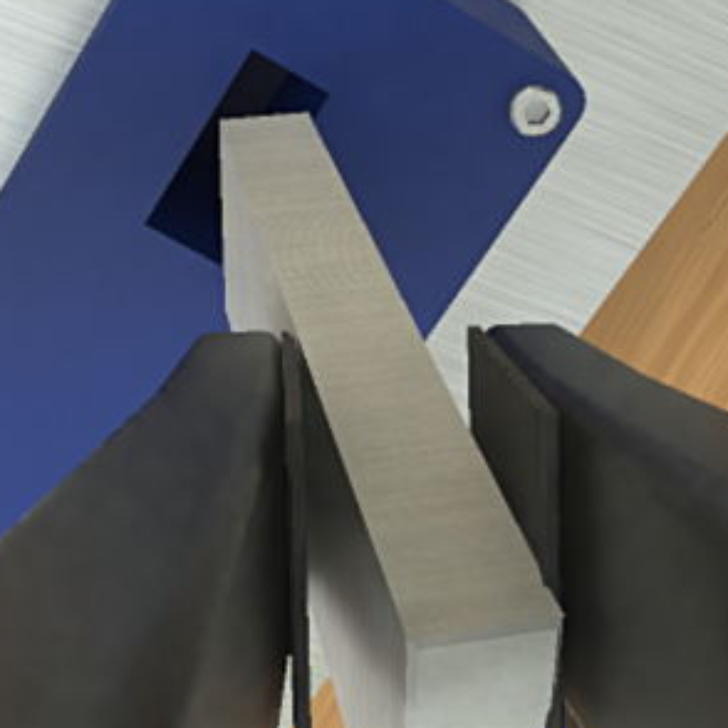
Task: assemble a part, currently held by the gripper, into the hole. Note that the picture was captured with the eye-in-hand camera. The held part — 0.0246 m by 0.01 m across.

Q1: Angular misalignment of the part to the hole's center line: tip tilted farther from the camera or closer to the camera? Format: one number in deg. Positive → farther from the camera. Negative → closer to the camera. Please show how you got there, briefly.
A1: Tip at (264, 212)
50 mm back along its center line: (368, 484)
If it were straight, that would be at (267, 434)
The difference has a component of 55.7 px farther from the camera
At about 10.6 px/mm, that's 55.7 / 10.6 = 5.3 mm
Its tail end leans asin(5.3 / 50) = 6° that way, so its tip points closer to the camera
Final answer: -6

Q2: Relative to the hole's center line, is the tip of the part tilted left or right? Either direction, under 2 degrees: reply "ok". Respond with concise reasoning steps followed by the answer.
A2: Tip at (264, 212)
50 mm back along its center line: (368, 484)
If it were straight, that would be at (267, 434)
The difference has a component of 103.2 px right
At about 12.05 px/mm, that's 103.2 / 12.05 = 8.6 mm
Its tail end leans asin(8.6 / 50) = 10° that way, so its tip points left
Final answer: Left

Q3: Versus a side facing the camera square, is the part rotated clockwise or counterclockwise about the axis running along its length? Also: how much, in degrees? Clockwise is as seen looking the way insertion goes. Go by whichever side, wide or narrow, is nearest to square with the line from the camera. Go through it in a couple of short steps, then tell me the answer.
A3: Across its tip, its midline runs from (226, 215) to (302, 208)
Square to the camera, that would run from (228, 225) to (301, 198)
So it's rolled about 17° clockwise
Final answer: Clockwise, 17 degrees

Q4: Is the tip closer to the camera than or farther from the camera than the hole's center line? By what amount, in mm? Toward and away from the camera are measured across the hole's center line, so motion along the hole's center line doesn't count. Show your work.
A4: Tip at (264, 212), hole at (235, 159)
Gap along the axis ≈ 4.5 mm
Pushed straight in, it lands at (264, 198)
Its miss has a component of 37.7 px farther from the camera
Scale that way ≈ 7.96 px/mm
Offset = 37.7 / 7.96 = 4.7 mm
Final answer: Farther, 4.7 mm

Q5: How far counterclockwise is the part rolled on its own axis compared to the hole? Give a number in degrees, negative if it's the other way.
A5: 32

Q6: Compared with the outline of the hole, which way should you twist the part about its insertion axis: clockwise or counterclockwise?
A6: Twist it clockwise.
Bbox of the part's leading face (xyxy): [223, 115, 303, 303]
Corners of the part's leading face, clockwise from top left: (223, 122), (302, 115), (303, 295), (229, 303)
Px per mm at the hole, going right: 8.5
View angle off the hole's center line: 19 degrees
